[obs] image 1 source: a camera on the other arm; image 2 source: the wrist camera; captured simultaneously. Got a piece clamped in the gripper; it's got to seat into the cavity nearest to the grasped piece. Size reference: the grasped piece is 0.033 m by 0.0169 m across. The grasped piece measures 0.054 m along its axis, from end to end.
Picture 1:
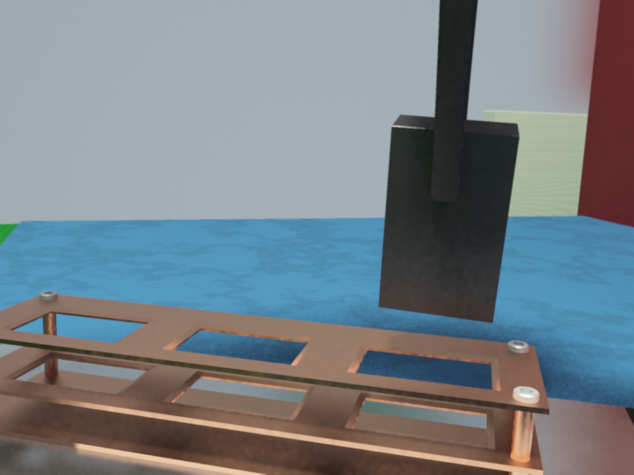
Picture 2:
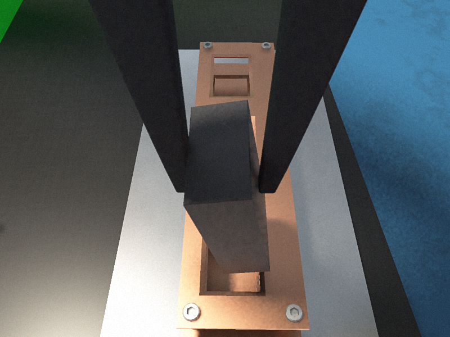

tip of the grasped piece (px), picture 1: x=436, y=302
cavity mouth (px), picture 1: x=425, y=364
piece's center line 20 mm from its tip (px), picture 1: x=443, y=241
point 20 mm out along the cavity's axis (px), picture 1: x=429, y=300
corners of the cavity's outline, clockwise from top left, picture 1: x=367, y=345, x=491, y=359, x=492, y=387, x=355, y=370
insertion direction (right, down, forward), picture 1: [-0.03, 0.98, 0.18]
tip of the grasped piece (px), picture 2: x=245, y=231
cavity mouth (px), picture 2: x=232, y=246
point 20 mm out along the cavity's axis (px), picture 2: x=233, y=224
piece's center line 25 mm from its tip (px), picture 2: x=235, y=200
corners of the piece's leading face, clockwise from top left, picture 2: x=224, y=196, x=264, y=192, x=270, y=271, x=224, y=274
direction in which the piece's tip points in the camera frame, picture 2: [0.18, 0.55, 0.81]
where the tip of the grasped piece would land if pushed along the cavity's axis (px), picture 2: x=243, y=250
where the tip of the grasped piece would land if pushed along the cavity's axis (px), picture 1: x=432, y=359
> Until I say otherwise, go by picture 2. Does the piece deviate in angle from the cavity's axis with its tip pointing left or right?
right
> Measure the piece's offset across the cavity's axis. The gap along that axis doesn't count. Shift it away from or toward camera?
Away
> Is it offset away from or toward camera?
Toward
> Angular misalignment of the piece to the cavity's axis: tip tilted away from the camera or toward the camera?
away
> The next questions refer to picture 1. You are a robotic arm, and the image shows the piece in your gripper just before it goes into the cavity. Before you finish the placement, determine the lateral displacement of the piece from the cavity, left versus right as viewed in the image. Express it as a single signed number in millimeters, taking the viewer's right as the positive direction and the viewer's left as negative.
+2.0 mm
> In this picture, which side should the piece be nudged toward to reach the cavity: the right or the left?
It should be nudged toward the left.
